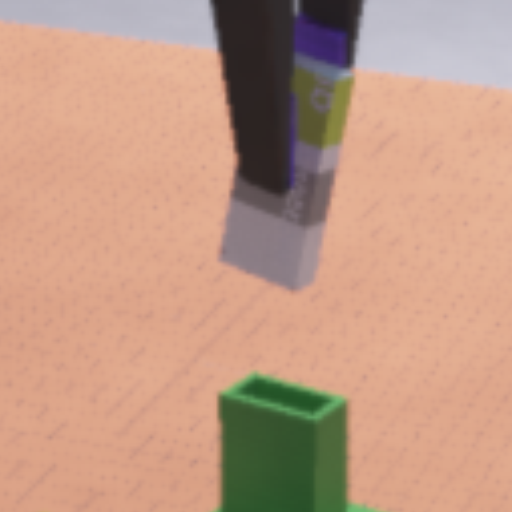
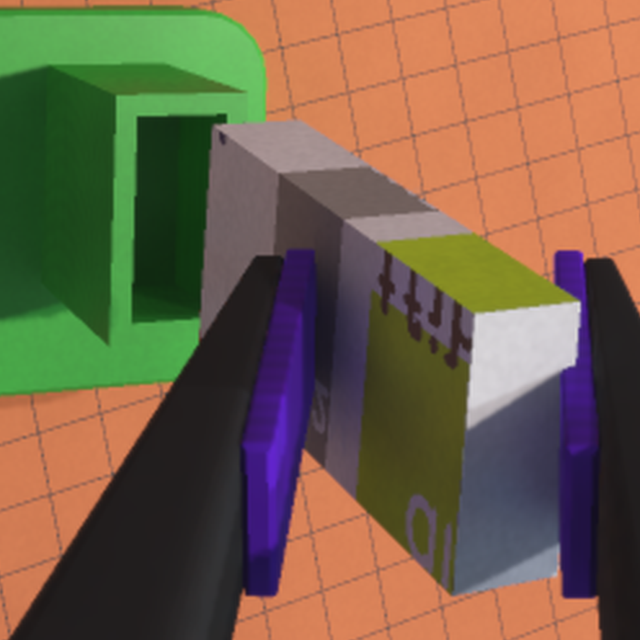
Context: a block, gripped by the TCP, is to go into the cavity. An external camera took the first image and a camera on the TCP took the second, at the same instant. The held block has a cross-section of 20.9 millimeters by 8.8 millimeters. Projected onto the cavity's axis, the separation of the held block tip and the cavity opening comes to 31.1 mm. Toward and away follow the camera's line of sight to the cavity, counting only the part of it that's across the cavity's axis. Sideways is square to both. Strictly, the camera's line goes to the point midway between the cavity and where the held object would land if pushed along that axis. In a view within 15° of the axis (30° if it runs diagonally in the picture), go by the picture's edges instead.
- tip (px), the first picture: (266, 272)
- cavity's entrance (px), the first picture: (284, 395)
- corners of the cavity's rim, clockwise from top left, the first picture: (232, 392), (256, 377), (336, 399), (312, 414)
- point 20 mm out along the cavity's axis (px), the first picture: (284, 317)
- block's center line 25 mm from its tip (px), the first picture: (285, 172)
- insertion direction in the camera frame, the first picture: [-0.06, 0.92, 0.40]
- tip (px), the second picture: (249, 230)
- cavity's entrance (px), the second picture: (179, 217)
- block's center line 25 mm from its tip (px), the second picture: (361, 321)
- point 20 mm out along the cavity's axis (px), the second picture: (233, 249)
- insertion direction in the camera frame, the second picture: [-0.42, 0.02, 0.91]
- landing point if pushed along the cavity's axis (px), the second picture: (163, 182)
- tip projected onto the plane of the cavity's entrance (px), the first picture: (265, 394)
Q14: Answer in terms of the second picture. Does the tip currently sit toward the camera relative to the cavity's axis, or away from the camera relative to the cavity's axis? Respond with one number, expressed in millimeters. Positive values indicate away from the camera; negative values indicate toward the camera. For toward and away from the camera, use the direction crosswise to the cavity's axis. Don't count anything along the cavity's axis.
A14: -3.6
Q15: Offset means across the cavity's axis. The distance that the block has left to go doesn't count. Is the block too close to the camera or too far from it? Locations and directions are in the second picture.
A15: Too close
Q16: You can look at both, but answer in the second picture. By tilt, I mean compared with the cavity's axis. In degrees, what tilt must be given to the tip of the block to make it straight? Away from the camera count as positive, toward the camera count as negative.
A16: +9°
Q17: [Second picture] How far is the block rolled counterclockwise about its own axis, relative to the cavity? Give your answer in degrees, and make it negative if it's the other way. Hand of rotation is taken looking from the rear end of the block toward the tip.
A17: 1
